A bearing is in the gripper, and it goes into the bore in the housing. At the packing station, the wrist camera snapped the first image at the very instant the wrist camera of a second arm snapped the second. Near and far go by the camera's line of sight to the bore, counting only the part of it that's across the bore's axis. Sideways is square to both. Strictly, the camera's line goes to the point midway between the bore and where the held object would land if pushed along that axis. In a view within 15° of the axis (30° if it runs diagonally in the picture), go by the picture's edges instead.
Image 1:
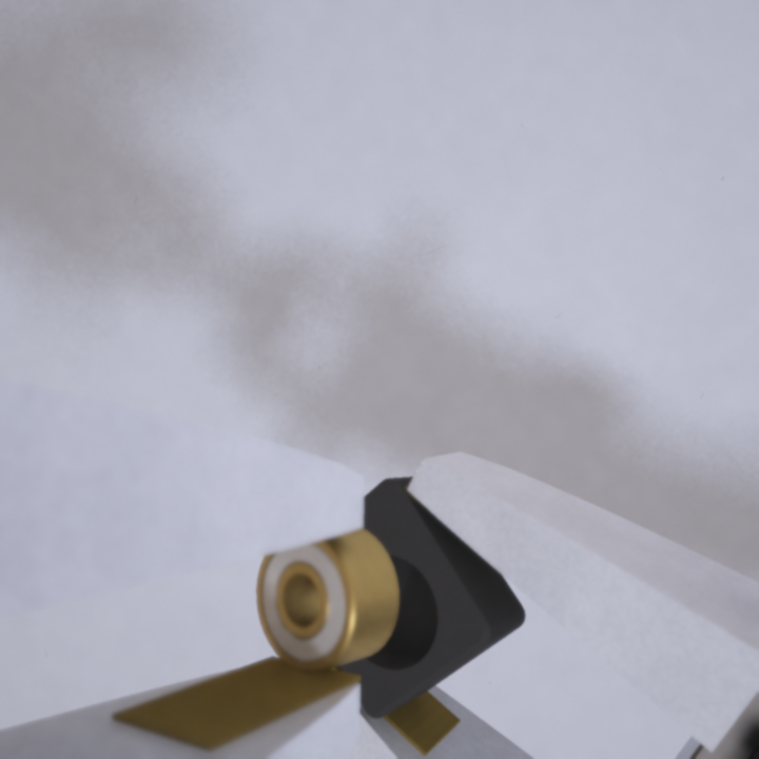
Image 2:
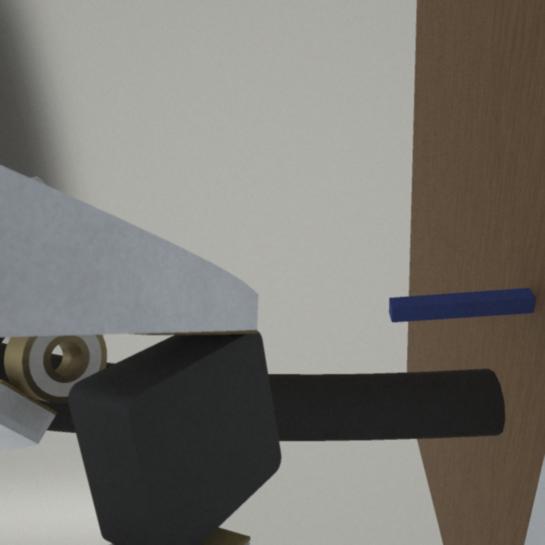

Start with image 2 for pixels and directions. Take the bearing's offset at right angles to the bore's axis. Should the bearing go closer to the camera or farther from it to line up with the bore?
Farther
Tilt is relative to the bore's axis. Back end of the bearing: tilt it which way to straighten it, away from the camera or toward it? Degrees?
Toward the camera, 7°
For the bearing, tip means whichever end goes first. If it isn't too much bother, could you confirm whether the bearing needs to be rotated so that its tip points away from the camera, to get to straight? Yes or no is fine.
Yes
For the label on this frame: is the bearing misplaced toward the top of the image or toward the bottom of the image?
Top
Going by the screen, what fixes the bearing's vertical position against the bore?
Bring it lower
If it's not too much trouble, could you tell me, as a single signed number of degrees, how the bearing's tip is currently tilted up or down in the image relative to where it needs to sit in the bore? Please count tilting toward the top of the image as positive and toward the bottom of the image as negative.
+2°
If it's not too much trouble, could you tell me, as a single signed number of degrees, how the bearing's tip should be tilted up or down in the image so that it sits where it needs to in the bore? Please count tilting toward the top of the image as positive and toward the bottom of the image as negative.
-2°
